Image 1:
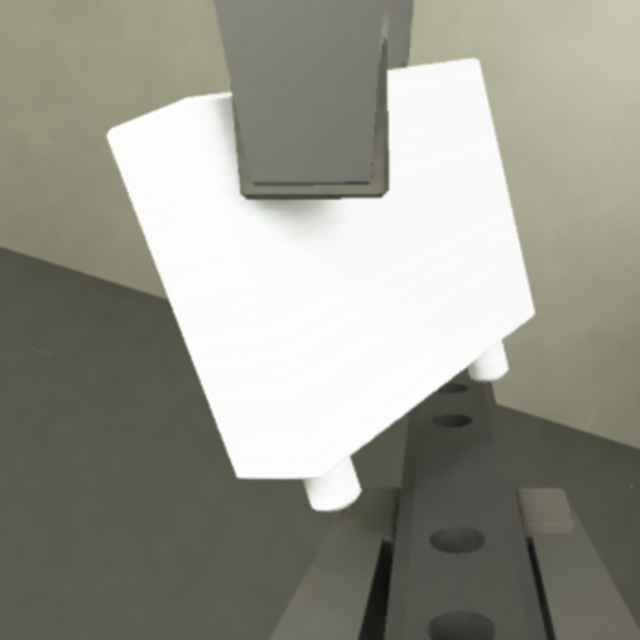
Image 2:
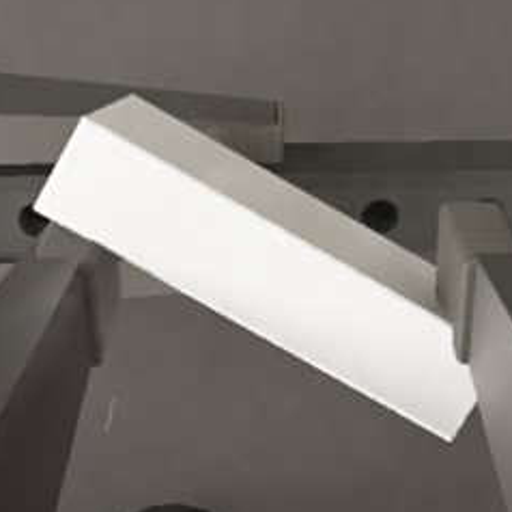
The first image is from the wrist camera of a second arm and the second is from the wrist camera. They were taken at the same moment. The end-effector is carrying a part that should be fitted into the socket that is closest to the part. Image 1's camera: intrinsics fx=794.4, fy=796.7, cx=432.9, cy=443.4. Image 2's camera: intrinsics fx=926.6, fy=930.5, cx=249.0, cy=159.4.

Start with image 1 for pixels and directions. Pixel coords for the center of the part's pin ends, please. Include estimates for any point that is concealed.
(424, 430)
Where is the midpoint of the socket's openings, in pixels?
(454, 469)
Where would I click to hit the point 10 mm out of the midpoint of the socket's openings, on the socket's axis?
(454, 400)
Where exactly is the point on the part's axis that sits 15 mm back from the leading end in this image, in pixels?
(394, 325)
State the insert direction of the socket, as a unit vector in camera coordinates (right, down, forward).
[0.01, 0.93, 0.36]
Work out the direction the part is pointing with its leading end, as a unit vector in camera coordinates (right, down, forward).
[0.26, 0.90, 0.34]
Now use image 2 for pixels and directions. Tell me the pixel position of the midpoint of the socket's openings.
(259, 218)
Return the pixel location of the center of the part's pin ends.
(271, 209)
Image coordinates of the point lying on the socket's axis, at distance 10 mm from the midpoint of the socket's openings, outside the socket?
(259, 246)
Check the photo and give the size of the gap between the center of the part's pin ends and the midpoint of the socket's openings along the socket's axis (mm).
5.1
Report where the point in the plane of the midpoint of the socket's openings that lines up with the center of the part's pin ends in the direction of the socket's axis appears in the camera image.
(271, 196)
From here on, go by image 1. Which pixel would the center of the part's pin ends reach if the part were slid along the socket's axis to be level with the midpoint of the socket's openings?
(424, 464)
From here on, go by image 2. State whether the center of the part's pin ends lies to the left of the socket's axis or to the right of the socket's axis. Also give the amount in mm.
1.9 mm right
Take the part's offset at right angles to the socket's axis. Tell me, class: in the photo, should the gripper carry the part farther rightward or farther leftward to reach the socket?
It should carry it farther leftward.
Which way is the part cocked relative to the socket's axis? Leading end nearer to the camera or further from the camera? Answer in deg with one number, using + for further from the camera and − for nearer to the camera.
+15
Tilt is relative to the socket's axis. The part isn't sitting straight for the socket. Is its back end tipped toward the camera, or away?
Toward
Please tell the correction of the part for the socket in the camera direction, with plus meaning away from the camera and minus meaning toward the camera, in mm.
+4.1 mm
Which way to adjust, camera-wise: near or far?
Far.
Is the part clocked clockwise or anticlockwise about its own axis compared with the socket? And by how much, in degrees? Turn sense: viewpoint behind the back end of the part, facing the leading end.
31 deg clockwise
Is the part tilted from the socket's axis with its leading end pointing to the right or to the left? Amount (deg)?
0 deg
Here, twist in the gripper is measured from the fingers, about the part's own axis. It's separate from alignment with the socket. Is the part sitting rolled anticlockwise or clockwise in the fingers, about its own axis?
Clockwise
